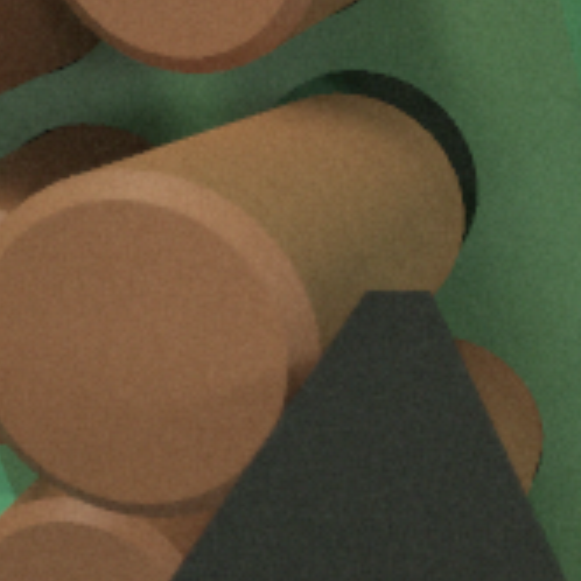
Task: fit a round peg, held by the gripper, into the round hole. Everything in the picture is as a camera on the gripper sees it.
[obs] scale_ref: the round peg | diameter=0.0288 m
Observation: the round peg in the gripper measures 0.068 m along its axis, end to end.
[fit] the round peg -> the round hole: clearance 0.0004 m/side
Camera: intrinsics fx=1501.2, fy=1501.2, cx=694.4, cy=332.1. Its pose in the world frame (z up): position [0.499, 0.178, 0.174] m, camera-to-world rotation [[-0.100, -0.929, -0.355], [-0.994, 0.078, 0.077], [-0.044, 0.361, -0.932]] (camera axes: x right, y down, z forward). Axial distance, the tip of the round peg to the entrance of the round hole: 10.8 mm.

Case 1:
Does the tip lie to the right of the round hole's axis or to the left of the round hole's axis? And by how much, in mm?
0.9 mm right

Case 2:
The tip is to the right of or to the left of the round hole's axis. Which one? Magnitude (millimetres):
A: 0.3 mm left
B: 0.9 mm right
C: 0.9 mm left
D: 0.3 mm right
B
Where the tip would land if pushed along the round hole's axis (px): [371, 186]
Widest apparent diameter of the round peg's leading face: 206 px
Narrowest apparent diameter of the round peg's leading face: 193 px
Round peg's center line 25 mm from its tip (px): [290, 249]
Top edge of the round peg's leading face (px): [344, 108]
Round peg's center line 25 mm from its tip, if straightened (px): [289, 277]

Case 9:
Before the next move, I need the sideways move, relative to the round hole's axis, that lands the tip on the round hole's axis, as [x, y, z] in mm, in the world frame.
[0.4, 0.8, 0.0]

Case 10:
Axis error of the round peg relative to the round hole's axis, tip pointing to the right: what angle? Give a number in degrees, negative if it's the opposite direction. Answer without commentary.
-0.8

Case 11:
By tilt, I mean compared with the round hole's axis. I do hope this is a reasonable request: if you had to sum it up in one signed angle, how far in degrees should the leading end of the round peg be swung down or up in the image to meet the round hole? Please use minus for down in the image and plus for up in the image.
+6.9°

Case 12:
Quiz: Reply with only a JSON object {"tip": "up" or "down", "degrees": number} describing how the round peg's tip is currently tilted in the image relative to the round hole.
{"tip": "down", "degrees": 6.9}
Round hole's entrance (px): [364, 183]
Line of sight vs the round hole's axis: 21.4°
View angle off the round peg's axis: 17.4°

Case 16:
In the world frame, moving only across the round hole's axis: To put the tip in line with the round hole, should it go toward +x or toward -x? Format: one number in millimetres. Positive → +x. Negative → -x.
0.4
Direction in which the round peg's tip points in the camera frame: [0.03, -0.25, 0.97]
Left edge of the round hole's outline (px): [251, 182]
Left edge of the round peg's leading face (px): [249, 209]

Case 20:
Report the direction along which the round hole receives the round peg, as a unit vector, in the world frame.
[0.00, 0.00, -1.00]

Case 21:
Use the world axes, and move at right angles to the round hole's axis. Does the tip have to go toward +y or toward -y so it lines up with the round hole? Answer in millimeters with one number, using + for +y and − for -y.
0.8
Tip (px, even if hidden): [349, 210]

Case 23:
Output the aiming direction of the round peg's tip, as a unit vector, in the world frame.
[-0.12, 0.03, -0.99]
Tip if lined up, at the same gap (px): [342, 207]
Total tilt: 6.9°
